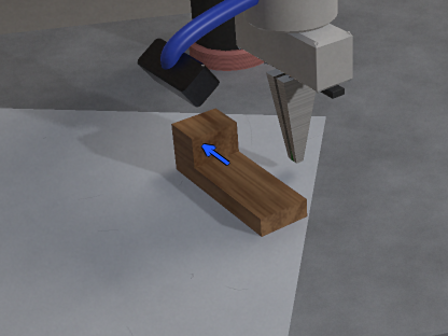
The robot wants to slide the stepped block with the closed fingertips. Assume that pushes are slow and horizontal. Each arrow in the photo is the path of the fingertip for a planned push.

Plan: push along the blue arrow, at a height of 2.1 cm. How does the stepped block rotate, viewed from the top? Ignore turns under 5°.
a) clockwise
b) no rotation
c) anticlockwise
b
